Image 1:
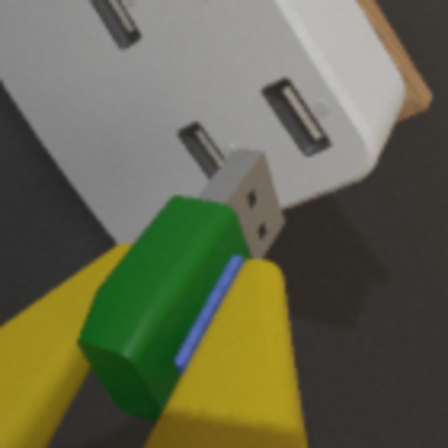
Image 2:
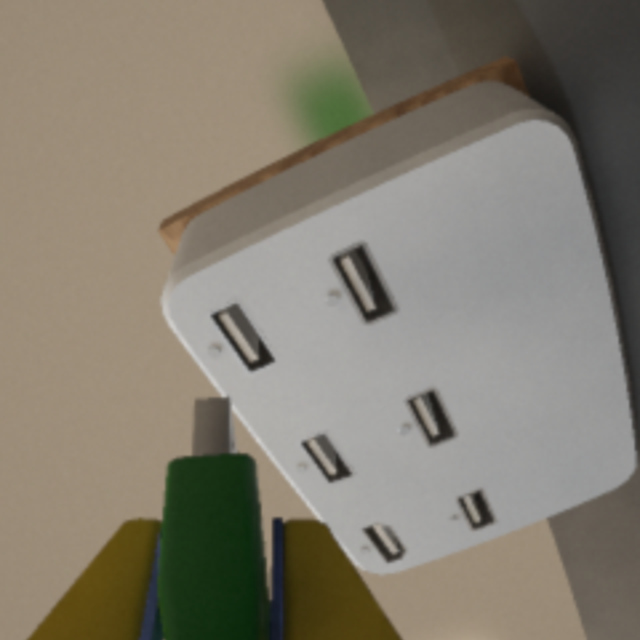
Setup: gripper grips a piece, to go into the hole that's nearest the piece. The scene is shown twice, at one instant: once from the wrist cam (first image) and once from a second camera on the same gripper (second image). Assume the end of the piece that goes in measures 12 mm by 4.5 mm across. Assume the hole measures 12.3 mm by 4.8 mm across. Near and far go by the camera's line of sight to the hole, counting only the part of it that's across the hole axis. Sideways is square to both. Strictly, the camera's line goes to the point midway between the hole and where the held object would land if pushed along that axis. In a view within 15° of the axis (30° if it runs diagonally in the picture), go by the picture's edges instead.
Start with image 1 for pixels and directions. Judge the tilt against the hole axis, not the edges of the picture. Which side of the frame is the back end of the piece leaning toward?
Left
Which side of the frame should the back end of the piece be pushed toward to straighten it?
Right
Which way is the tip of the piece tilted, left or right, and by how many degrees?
Right, 1.7 degrees
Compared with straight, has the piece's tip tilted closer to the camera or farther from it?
Closer to the camera.
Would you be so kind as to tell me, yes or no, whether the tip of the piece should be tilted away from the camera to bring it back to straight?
Yes
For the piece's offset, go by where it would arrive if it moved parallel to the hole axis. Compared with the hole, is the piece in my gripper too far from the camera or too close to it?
It's too close to the camera.
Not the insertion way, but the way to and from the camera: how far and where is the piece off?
2 mm too close to the camera
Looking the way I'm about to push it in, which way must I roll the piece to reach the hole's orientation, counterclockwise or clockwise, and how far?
Counterclockwise, 25.5°.
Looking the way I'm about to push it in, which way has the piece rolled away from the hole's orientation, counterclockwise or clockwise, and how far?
Clockwise, 25.5°.
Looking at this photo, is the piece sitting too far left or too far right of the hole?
It's sitting too far right.
